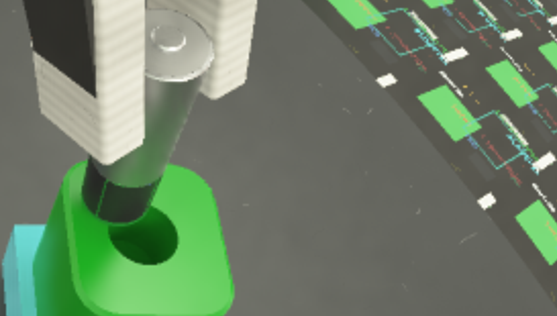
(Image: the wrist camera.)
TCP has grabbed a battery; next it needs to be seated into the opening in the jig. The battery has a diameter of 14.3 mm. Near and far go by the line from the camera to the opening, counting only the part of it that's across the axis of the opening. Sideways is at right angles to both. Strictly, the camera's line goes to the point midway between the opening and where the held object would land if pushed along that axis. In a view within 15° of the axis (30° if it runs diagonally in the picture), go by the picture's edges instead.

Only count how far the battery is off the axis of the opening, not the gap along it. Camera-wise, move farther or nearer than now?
Nearer

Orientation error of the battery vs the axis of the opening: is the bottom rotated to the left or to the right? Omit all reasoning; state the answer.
Right

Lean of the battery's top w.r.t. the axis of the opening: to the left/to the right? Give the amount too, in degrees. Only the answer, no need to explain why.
Left, 4°

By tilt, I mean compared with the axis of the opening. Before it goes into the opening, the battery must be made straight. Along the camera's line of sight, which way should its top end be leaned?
Away from the camera

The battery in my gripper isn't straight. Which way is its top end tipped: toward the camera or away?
Toward the camera.
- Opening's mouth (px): [143, 233]
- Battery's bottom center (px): [116, 195]
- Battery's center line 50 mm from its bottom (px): [166, 41]
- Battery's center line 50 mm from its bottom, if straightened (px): [208, 19]
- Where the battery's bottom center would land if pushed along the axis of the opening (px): [112, 203]
